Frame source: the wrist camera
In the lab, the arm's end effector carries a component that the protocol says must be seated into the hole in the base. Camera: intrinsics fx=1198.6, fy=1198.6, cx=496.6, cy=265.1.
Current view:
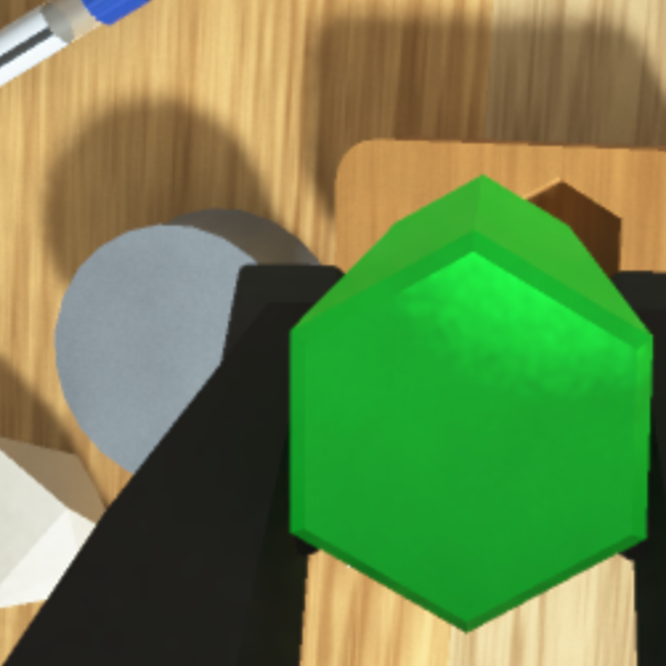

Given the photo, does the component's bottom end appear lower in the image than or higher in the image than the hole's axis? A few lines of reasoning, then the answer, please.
Leading end at [481, 272], hole at [557, 250]
Gap along the axis ≈ 70.9 mm
Pushed straight in, it lands at [558, 226]
Its miss has a component of 24.1 px up in the image
Scale that way ≈ 4.87 px/mm
Offset = 24.1 / 4.87 = 4.9 mm
Answer: higher
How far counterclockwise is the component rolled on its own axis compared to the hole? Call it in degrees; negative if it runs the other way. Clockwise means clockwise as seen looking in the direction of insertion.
+1
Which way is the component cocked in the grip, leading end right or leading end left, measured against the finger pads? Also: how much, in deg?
0 deg
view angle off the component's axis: 7 deg
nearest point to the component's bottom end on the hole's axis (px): [480, 305]
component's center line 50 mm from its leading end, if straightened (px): [376, 333]
